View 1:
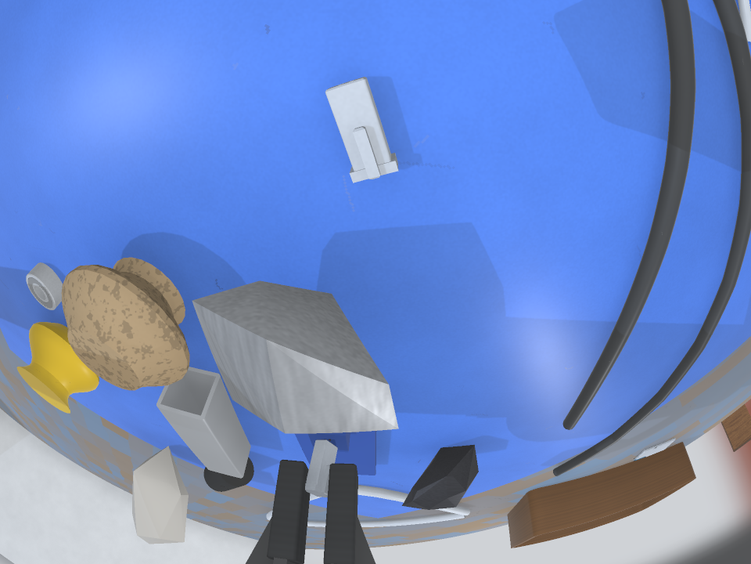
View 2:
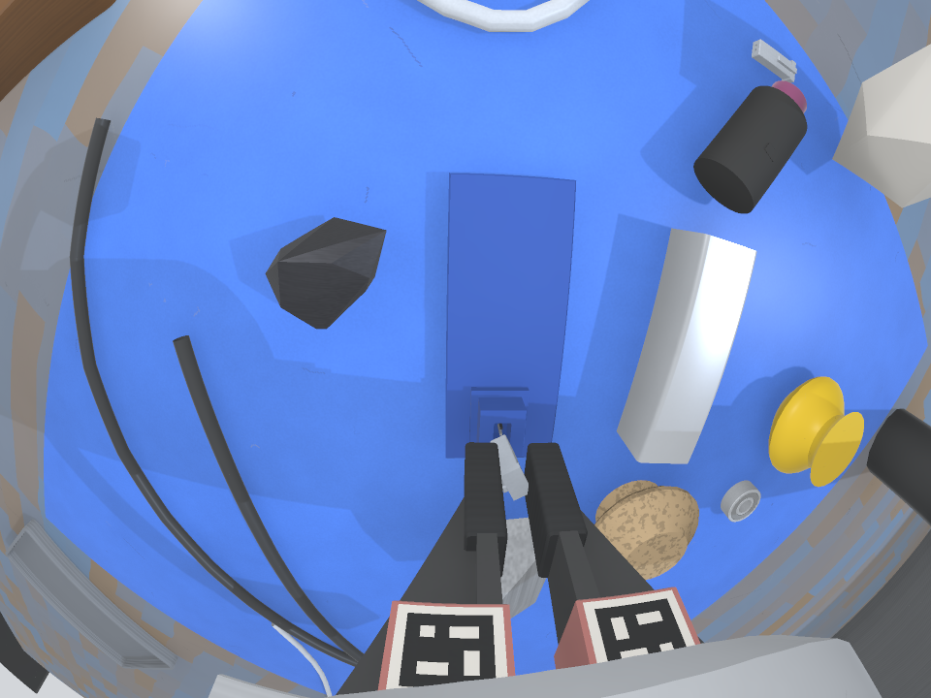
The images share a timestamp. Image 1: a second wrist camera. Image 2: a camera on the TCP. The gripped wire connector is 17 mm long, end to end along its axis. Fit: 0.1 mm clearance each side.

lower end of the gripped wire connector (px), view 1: (326, 443)
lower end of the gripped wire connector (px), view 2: (502, 446)
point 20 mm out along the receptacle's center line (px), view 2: (512, 479)

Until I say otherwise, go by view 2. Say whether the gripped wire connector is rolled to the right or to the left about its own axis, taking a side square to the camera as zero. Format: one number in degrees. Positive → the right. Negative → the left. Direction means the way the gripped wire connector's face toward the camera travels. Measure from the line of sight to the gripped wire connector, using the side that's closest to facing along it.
-5
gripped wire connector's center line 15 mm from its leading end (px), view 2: (514, 478)
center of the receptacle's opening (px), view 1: (328, 443)
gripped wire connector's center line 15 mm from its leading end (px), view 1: (317, 486)
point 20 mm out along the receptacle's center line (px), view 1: (321, 499)

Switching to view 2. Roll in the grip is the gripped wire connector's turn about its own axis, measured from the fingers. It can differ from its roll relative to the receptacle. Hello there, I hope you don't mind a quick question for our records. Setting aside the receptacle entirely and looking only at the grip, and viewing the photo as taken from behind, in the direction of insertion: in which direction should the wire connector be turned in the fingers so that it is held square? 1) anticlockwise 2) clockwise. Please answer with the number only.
2

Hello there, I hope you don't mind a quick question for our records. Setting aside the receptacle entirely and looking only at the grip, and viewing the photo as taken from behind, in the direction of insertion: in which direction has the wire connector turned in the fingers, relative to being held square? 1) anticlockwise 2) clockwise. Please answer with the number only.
1
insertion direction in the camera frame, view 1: [0.04, -0.62, 0.78]
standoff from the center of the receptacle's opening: 1 mm
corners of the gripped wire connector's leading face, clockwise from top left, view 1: (315, 439), (326, 439), (338, 447), (327, 447)
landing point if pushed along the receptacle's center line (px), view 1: (327, 439)
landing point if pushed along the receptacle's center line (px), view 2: (501, 444)

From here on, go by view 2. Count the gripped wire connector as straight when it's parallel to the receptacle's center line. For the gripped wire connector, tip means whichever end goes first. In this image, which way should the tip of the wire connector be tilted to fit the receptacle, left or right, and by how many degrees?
Right, 5 degrees

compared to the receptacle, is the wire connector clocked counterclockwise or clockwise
counterclockwise

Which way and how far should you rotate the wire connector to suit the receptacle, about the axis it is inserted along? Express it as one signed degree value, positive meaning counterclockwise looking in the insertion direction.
-27°
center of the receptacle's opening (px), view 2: (502, 434)

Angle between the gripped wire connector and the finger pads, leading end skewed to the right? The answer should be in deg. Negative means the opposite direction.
-7

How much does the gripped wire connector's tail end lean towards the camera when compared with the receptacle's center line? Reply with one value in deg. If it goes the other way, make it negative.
1

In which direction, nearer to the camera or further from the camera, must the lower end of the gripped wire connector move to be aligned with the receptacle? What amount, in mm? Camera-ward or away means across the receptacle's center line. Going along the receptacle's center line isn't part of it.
nearer, 3 mm

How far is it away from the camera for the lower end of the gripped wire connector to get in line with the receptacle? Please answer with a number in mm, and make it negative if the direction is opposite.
-3
